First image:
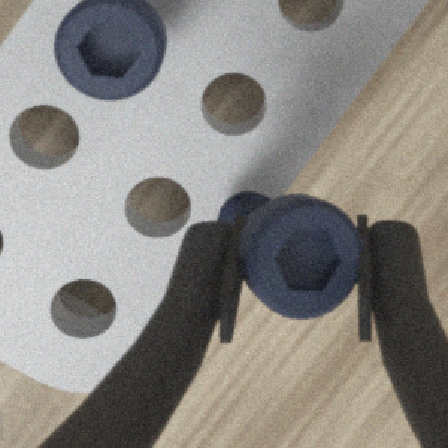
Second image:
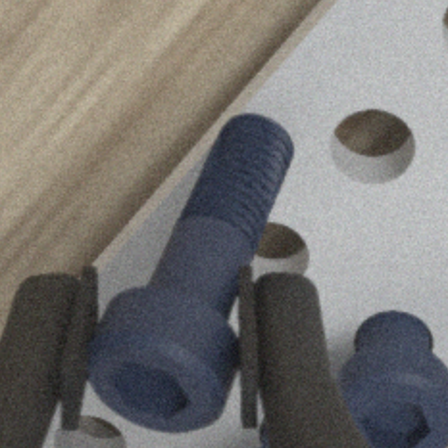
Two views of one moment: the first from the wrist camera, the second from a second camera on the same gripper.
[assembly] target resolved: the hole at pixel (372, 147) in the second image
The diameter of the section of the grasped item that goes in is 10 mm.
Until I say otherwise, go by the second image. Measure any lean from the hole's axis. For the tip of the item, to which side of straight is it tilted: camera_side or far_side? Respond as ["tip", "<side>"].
["tip", "camera_side"]
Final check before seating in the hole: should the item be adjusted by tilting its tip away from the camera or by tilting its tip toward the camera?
It should be adjusted by tilting its tip 14° away from the camera.
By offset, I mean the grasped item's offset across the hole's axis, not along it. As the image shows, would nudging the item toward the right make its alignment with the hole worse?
No
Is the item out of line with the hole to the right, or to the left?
left
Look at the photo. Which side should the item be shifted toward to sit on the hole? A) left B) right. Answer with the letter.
B
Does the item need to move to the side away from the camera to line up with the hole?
Yes
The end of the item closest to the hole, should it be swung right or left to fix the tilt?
It should be swung left.
